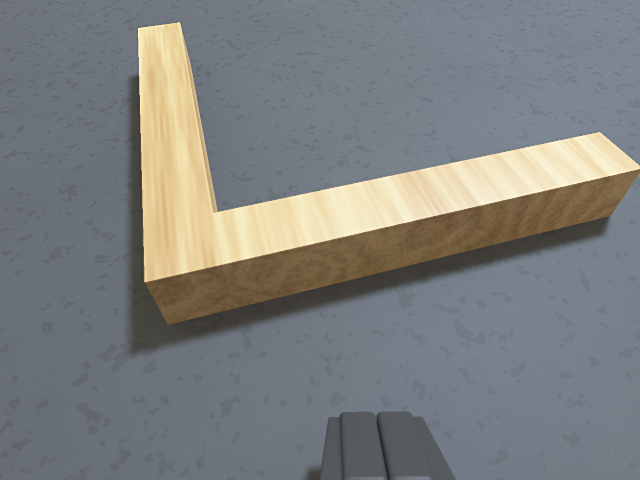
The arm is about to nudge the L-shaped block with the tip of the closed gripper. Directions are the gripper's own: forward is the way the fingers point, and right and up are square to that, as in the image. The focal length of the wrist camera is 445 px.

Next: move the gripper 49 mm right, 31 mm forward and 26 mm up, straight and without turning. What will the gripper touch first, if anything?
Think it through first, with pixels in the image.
Path of the gripper's tip: [375, 438] to [537, 287]
Height above the table: 10 mm to 10 mm
Nothing is in the way.
Answer: Nothing
